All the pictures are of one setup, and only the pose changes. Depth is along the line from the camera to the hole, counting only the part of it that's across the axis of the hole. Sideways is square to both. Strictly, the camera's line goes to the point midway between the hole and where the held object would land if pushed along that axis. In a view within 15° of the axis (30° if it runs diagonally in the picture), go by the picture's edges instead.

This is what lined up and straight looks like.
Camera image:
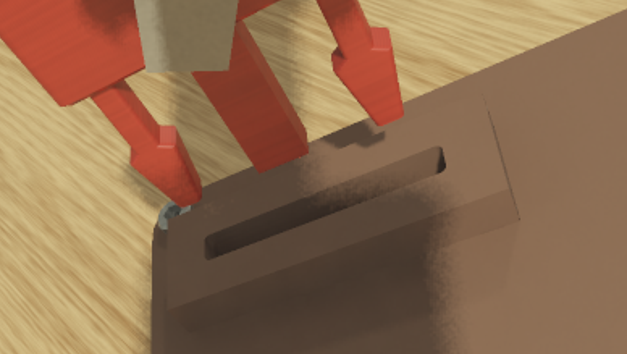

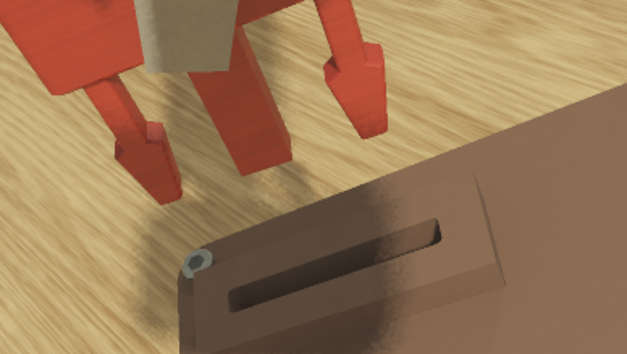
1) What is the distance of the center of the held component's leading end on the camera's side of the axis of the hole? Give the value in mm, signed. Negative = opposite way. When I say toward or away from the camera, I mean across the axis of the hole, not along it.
2.9
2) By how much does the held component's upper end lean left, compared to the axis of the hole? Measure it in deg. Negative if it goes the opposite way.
-6
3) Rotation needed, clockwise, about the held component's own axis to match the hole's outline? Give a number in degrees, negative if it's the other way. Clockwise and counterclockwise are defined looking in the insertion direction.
0
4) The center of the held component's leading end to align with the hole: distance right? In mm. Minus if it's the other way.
-1.6
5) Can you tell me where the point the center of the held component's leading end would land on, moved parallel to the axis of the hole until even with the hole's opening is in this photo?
[343, 273]

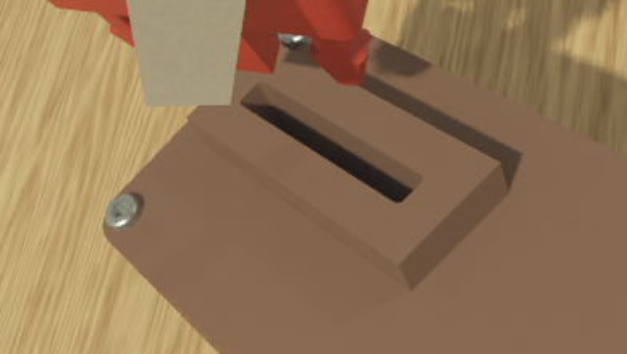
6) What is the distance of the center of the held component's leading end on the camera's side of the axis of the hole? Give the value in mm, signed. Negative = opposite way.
-9.7
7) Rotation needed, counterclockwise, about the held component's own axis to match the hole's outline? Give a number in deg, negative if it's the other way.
-26
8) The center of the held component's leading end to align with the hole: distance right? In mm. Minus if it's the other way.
3.3
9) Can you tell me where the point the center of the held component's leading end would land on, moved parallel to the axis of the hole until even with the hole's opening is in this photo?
[283, 110]

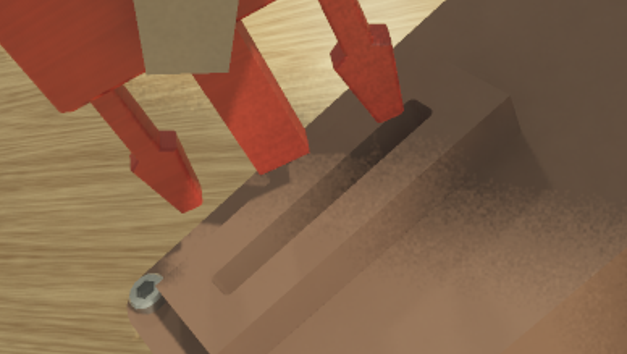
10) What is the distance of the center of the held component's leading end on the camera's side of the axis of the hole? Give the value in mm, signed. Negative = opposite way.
-4.0
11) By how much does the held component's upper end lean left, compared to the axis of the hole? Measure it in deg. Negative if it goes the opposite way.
0
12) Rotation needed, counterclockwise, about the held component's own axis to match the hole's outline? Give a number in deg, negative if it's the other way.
27
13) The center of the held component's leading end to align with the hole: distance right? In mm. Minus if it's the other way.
0.9
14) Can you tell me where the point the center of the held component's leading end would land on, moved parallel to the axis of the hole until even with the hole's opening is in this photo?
[303, 185]
